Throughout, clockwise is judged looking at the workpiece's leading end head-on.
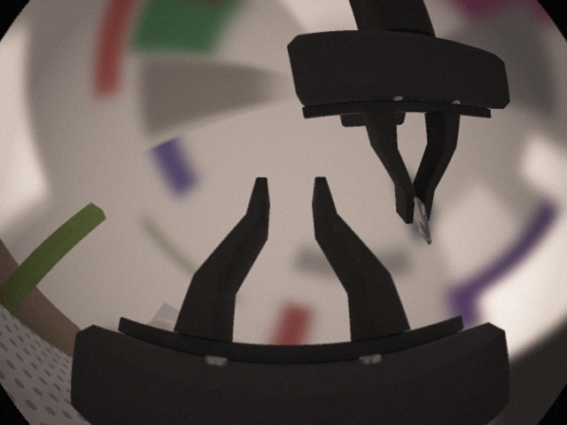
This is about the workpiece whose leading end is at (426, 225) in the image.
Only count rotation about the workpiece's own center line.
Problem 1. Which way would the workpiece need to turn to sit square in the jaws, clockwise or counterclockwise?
Clockwise
